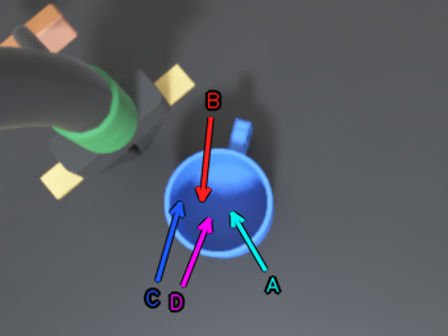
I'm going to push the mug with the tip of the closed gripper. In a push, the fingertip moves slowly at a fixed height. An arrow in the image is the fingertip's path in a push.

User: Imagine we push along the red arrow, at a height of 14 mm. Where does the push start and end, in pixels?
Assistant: From (210, 118) to (202, 199)

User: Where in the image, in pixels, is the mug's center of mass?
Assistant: (224, 199)

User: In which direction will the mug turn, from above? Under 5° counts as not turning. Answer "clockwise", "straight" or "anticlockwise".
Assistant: anticlockwise
